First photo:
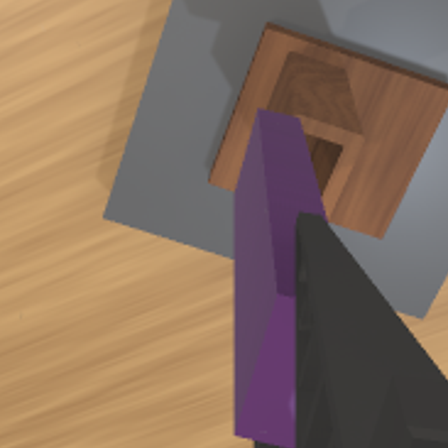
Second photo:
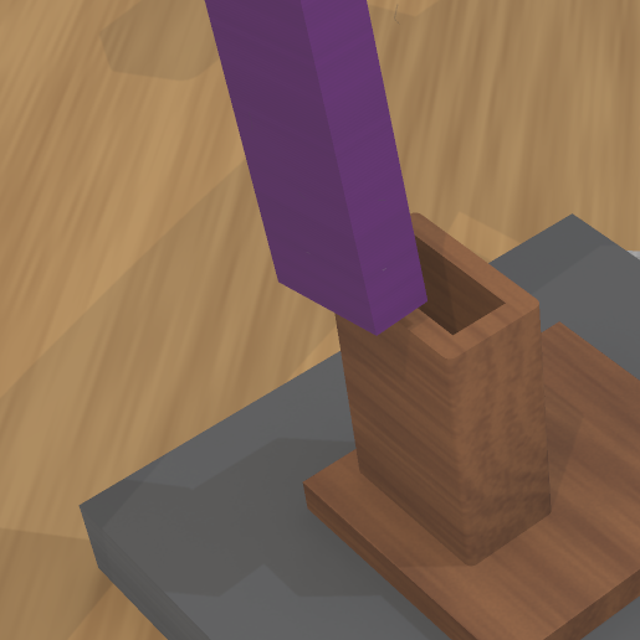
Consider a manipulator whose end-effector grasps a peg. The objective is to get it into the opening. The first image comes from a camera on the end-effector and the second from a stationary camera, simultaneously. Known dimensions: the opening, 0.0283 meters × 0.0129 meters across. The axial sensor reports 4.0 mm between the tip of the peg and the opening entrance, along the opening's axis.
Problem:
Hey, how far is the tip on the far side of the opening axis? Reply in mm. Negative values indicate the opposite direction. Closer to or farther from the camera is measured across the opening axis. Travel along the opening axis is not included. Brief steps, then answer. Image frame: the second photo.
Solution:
The second photo: tip at (352, 291), opening at (431, 282)
The first photo: tip at (266, 156), opening at (307, 178)
Let g be the gap along the axis, d the offset away from the second photo's camera, and s the offset to the right in the second photo
s ≈ -15.0 mm
In the second photo it looks -0.1 mm out along the axis: 0.75 g + 0.66 d + 0.02 s = -0.1
In the first photo it looks -11.3 mm across the axis (right is positive): 0.86 d + 0.51 s = -11.3
Solving: g = 4.0 mm, d = -4.2 mm
Answer: -4.2
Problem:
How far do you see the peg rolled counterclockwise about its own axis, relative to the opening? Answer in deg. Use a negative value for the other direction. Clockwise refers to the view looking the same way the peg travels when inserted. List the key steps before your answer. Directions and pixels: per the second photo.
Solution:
Across its tip, its midline runs from (326, 308) to (377, 274)
Matched to the opening, that would run from (324, 307) to (379, 275)
So it's rolled about 5° counterclockwise
Answer: 5
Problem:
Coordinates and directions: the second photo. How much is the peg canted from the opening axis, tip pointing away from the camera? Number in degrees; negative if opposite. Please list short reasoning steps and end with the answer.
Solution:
If it were straight, the peg would be seen about 49° from end-on
It's seen about 55° from end-on
Its back end leans 55 - 49 = 6° farther from the camera, so its tip points closer to the camera
Answer: -6
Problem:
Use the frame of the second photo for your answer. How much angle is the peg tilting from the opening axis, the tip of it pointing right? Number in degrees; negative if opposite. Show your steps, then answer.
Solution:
Tip at (352, 291)
50 mm back along its center line: (297, 57)
If it were straight, that would be at (319, 70)
The difference has a component of 20.8 px left
At about 5.98 px/mm, that's 20.8 / 5.98 = 3.5 mm
Its back end leans asin(3.5 / 50) = 4° that way, so its tip points right
Answer: 4
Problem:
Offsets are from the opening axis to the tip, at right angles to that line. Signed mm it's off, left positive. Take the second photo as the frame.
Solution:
15.0 mm
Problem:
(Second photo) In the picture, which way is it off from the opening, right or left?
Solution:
left
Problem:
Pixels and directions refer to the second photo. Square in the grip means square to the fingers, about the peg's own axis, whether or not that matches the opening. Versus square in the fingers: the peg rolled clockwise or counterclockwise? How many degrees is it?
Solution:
Clockwise, 4°
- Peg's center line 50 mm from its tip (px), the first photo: (274, 226)
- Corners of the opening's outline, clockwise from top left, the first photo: (304, 132), (344, 146), (310, 223), (271, 210)
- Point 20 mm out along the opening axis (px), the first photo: (310, 211)
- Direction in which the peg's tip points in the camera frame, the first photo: [0.02, -0.29, 0.96]
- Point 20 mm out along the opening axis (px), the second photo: (422, 201)
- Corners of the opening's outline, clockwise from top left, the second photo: (359, 262), (412, 233), (505, 303), (452, 335)
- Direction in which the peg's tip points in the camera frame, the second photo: [0.09, 0.78, 0.62]
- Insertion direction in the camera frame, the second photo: [0.01, 0.73, 0.69]
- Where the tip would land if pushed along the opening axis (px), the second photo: (354, 307)
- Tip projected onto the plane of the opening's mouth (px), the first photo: (266, 151)
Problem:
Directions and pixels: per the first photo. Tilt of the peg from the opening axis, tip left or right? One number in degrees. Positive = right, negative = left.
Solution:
-3
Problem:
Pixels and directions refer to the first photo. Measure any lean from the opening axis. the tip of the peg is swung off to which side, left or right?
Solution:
left
